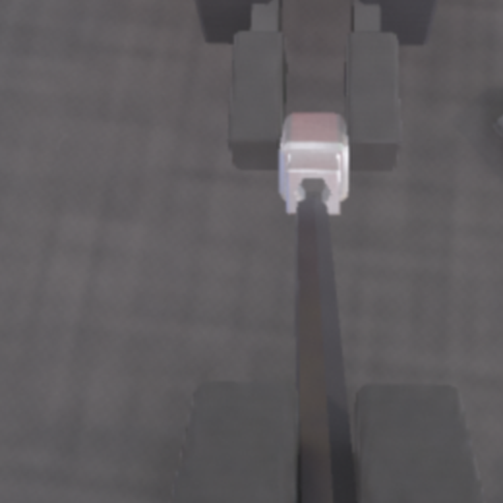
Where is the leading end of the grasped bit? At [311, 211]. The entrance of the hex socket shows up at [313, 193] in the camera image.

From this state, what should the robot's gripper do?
Swing the grasped bit's rear end 2° left, pivoting on its leading end. Roll it 22° clockwise, as seen from its rear end. Shift the grasped bit 1 mm closer to the camera. Then slide it straight in.
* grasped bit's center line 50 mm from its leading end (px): [324, 456]
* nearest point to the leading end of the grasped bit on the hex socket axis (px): [312, 202]
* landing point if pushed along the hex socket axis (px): [311, 201]
